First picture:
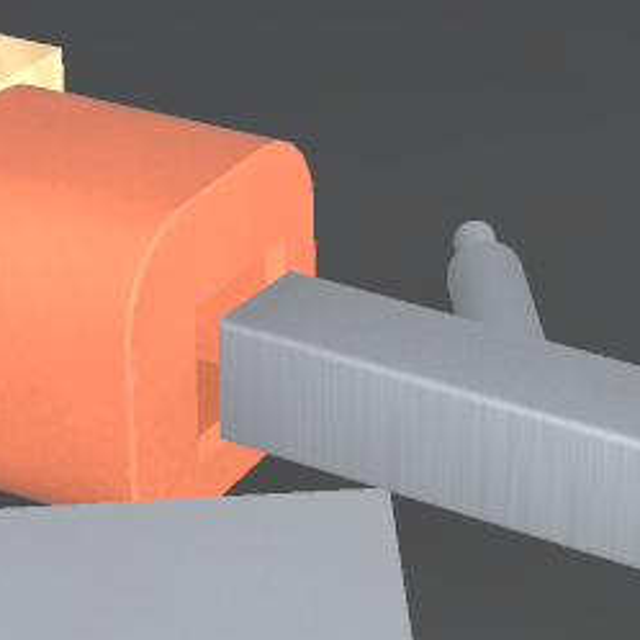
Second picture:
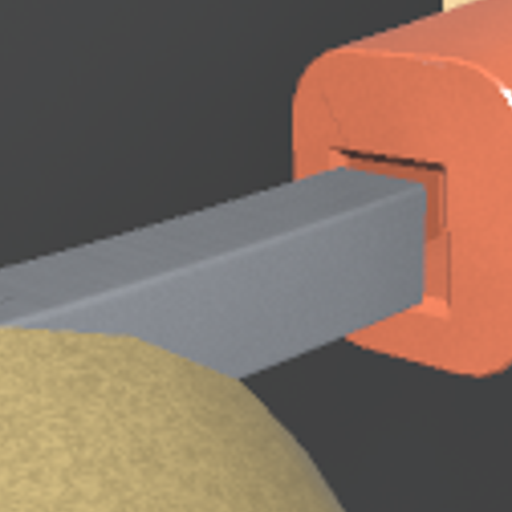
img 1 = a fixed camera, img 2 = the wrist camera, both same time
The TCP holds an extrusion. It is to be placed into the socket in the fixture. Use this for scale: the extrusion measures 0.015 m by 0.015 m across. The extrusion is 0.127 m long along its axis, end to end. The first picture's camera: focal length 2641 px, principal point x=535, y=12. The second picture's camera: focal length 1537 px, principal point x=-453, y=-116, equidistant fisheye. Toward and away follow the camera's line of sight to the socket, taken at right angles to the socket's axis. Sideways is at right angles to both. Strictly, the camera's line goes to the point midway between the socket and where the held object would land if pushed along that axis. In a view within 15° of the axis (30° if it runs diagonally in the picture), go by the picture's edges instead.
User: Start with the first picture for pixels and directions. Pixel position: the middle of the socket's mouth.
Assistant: x=242, y=349
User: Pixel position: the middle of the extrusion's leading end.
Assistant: x=257, y=354
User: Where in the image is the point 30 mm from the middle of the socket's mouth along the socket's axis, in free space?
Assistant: x=485, y=412
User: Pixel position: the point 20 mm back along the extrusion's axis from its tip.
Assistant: x=413, y=399
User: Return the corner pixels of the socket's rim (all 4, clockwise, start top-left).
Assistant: x=202, y=316, x=278, y=256, x=280, y=380, x=206, y=445
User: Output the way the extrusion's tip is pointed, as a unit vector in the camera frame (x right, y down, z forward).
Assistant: [-0.88, -0.19, 0.43]
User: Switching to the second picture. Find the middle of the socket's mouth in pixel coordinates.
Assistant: x=388, y=231
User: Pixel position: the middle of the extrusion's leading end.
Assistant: x=378, y=234
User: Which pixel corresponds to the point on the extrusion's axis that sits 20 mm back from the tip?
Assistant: x=265, y=276
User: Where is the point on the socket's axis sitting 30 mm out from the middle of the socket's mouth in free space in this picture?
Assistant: x=214, y=307
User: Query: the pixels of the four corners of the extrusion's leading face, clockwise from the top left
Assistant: x=334, y=165, x=426, y=183, x=423, y=306, x=333, y=281
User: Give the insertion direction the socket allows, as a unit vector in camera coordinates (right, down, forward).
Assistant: [0.94, -0.15, 0.32]
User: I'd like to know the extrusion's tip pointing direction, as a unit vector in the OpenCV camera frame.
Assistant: [0.94, -0.10, 0.32]
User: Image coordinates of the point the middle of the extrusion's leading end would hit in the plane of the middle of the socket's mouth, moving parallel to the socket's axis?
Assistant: x=388, y=230
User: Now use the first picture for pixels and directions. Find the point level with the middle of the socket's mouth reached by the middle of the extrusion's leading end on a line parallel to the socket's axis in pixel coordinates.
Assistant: x=242, y=350
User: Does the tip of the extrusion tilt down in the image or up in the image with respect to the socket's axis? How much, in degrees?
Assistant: 1.4 degrees up
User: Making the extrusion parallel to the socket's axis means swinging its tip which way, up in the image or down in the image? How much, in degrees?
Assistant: 1.4 degrees down
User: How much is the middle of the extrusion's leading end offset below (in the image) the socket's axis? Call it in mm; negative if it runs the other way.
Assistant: 0.1
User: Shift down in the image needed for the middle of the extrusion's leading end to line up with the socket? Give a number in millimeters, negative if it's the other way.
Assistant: -0.1
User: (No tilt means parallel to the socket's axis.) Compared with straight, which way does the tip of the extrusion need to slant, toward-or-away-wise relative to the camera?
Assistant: Toward the camera
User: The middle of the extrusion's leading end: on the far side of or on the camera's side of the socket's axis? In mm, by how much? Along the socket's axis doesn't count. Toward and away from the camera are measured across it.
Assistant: 0.1 mm to the camera's side
